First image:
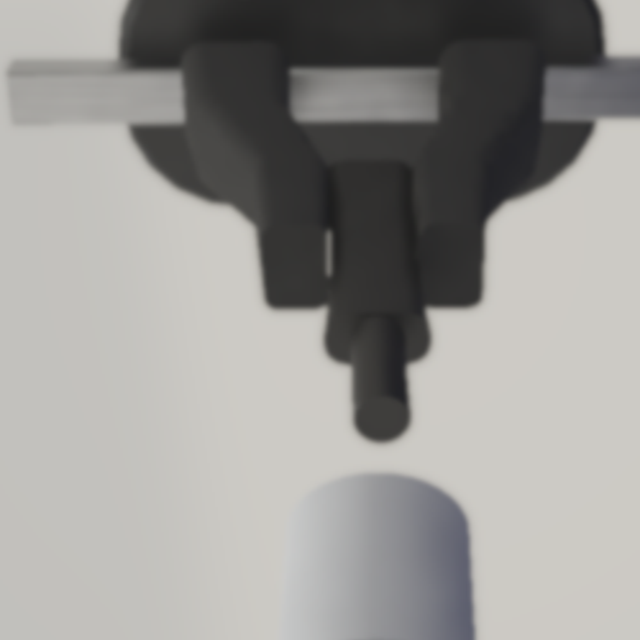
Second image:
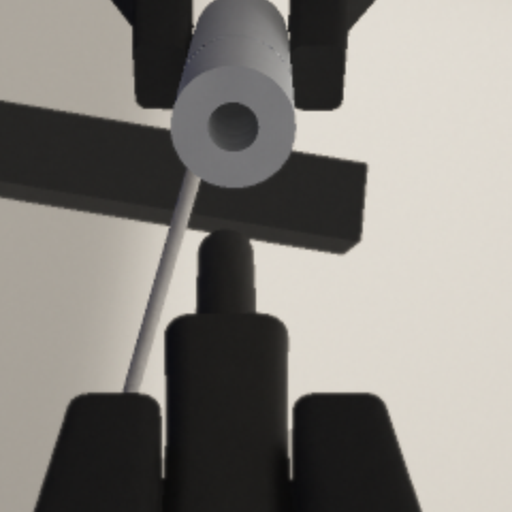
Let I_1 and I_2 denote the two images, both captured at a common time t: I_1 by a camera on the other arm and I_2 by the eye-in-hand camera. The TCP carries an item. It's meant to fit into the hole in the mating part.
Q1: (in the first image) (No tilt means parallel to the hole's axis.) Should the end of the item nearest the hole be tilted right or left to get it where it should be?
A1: left

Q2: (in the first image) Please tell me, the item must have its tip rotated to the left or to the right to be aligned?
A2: To the left.

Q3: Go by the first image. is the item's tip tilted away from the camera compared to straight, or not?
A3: no

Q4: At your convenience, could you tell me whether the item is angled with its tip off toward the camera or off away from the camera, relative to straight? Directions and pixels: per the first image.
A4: Toward

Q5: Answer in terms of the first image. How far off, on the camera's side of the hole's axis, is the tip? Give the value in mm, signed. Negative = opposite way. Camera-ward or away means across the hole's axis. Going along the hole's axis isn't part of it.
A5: -7.3

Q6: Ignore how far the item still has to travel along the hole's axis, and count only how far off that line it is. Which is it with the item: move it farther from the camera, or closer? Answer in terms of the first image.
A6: Move it closer to the camera, 7.3 mm.

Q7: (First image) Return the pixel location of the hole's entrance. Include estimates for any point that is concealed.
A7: (378, 534)

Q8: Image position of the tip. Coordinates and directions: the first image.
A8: (382, 420)

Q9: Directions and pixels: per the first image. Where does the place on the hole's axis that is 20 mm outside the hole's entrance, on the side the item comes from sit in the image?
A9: (379, 365)

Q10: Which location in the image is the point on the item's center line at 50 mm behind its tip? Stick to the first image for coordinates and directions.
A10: (369, 191)

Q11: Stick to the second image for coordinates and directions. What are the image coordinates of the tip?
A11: (225, 252)

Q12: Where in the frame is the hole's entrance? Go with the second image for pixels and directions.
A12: (233, 127)

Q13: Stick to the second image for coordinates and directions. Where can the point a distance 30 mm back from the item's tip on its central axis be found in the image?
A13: (227, 467)

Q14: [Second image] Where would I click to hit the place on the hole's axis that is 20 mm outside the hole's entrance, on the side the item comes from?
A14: (228, 184)

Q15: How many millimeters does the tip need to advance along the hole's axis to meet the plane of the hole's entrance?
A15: 20.0 mm

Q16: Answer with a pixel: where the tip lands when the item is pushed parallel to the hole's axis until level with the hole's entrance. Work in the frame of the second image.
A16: (231, 186)

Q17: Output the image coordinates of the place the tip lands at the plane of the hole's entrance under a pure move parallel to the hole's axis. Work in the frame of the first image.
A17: (381, 591)

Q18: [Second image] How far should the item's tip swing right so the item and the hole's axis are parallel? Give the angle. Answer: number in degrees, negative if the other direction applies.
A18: 3

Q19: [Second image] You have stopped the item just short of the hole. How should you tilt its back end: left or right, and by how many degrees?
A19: Left, 3°

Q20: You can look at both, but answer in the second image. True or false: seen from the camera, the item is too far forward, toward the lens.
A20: False

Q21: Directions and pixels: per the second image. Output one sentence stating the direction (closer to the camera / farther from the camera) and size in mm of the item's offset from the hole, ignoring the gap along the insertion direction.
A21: The item is 7.3 mm farther from the camera.

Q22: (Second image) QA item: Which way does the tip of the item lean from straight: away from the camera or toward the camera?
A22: The tip leans 10° toward the camera.

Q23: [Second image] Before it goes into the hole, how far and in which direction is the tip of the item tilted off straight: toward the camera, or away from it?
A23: 10° toward the camera
